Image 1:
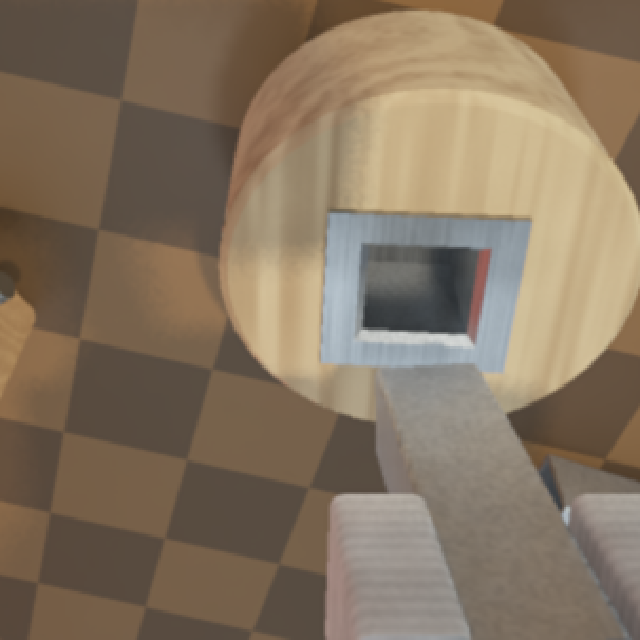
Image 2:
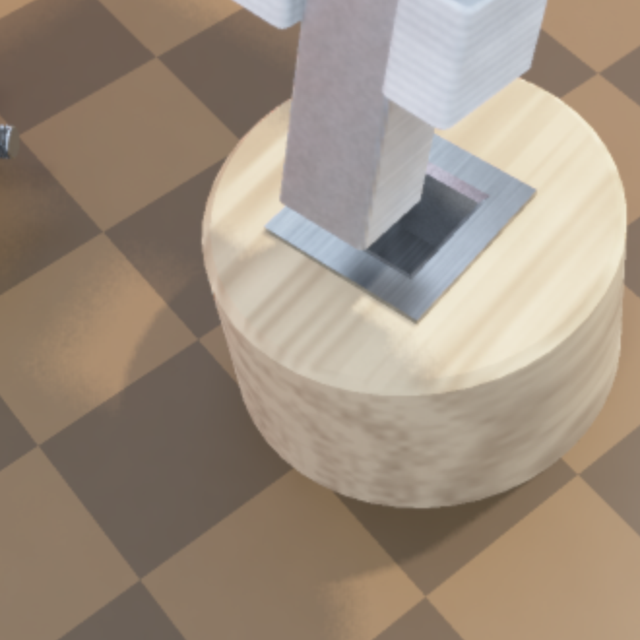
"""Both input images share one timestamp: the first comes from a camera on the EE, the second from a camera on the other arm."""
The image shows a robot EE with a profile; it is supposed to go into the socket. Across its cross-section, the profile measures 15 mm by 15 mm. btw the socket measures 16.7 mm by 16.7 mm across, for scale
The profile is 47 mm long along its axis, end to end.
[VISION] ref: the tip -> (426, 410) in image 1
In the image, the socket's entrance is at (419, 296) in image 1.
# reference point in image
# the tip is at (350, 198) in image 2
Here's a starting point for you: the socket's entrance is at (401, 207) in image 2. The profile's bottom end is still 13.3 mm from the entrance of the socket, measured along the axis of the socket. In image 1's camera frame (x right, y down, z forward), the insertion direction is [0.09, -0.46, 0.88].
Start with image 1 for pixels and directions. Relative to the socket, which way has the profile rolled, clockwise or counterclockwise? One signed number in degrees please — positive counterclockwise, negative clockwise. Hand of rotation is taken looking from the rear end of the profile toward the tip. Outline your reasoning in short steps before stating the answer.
Across its tip, its midline runs from (375, 413) to (478, 408)
Matched to the socket, that would run from (375, 410) to (477, 410)
So it's rolled about 3° counterclockwise
So: 3
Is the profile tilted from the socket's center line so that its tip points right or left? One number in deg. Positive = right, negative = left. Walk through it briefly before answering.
Tip at (426, 410)
30 mm back along its center line: (490, 566)
If it were straight, that would be at (459, 610)
The difference has a component of 38.0 px right
At about 9.08 px/mm, that's 38.0 / 9.08 = 4.2 mm
Its rear end leans asin(4.2 / 30) = 8° that way, so its tip points left
So: -8
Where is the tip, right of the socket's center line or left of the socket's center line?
left
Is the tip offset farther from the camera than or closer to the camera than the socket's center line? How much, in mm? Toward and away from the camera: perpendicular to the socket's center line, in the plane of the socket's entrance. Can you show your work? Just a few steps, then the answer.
Image 1: tip at (426, 410), socket at (419, 296)
Image 2: tip at (350, 198), socket at (401, 207)
Let g be the gap along the axis, d the offset away from image 1's camera, and s the offset to the right in image 1
s ≈ -1.8 mm
In image 1 it looks 16.3 mm out along the axis: 0.63 g + 0.77 d + 0.01 s = 16.3
In image 2 it looks 2.2 mm out along the axis: 0.63 g - 0.66 d - 0.41 s = 2.2
Solving: g = 13.2 mm, d = 10.4 mm
So: farther, 10.4 mm
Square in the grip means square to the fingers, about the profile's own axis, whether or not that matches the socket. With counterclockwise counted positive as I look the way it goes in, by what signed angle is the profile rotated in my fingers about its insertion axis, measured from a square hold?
3°
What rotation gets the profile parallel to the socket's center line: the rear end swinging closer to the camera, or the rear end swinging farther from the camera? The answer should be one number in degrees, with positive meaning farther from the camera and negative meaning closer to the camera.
12
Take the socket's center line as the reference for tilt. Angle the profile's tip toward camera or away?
toward
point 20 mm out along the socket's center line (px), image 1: (437, 392)
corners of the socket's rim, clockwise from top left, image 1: (369, 250), (481, 255), (467, 340), (362, 335)
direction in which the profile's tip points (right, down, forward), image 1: [0.00, -0.25, 0.97]
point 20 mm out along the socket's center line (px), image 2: (390, 120)
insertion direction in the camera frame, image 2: [0.03, 0.65, 0.76]
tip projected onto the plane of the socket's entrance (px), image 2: (359, 254)
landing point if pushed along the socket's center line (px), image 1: (416, 348)
